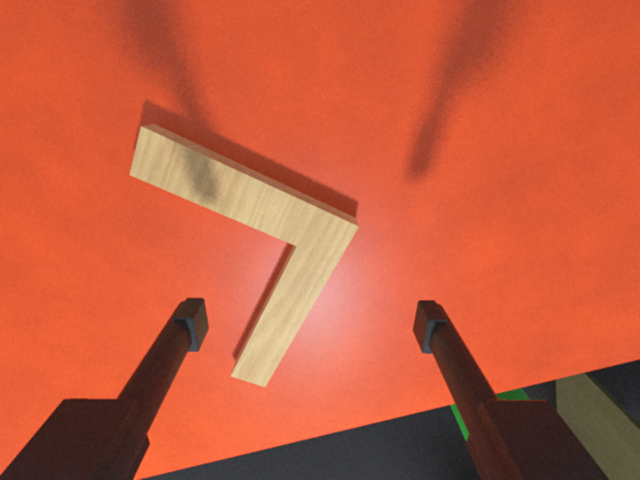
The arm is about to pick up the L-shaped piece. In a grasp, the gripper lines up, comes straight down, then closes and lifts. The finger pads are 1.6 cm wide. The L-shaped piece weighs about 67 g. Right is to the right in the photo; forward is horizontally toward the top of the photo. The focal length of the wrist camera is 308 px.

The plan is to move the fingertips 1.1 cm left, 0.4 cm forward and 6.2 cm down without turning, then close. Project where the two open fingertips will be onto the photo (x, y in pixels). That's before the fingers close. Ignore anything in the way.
(219, 247) and (370, 250)

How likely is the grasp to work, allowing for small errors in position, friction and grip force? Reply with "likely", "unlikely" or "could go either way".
likely

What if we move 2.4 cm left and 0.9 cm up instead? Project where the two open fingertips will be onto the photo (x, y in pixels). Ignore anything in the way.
(147, 327) and (368, 329)

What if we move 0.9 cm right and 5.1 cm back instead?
(237, 388) and (418, 389)

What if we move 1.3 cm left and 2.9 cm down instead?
(200, 280) and (377, 282)

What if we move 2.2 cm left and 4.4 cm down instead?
(194, 267) and (358, 269)

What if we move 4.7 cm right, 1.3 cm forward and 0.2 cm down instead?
(306, 287) and (515, 289)

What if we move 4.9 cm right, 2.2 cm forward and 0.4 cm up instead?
(309, 277) and (532, 280)

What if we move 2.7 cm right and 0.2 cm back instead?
(263, 316) and (468, 318)

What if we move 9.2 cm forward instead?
(167, 103) and (447, 110)
